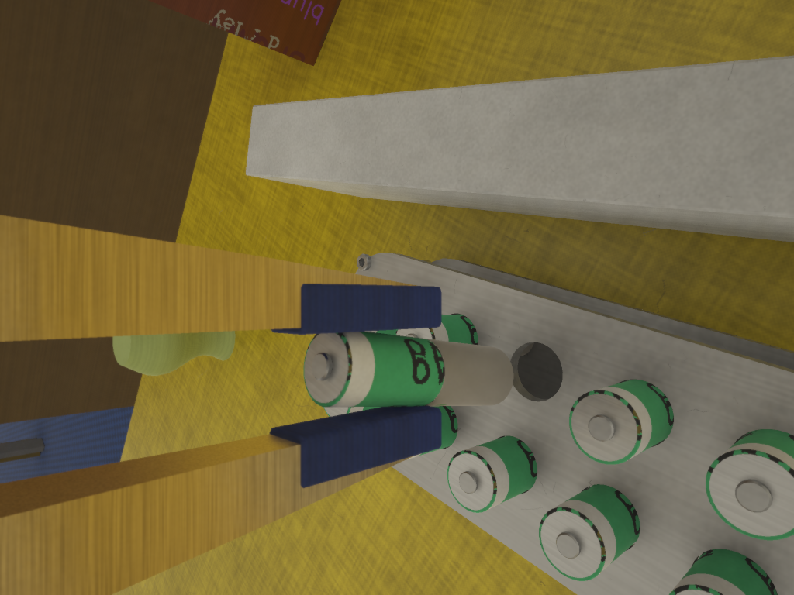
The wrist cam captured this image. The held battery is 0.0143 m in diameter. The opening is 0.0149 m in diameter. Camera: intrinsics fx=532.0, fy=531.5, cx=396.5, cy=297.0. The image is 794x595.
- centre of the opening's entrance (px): (535, 371)
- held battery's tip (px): (489, 375)
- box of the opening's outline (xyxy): [509, 342, 562, 401]
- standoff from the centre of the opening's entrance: 10.6 mm
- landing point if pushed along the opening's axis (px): (512, 371)
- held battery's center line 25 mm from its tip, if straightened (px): (422, 387)
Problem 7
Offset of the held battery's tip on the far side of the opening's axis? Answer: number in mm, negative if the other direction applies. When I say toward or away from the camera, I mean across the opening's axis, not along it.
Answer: 6.4
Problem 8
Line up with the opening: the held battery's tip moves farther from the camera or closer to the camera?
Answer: closer
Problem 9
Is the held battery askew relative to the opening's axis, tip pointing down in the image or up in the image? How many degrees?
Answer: 8 degrees down
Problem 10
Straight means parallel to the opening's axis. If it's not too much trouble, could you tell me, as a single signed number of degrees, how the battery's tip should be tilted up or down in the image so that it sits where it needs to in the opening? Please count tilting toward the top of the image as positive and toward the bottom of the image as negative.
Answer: +8°
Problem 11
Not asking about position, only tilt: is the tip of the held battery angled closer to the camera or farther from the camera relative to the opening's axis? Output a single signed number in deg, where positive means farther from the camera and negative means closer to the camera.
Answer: 0
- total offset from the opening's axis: 6.5 mm
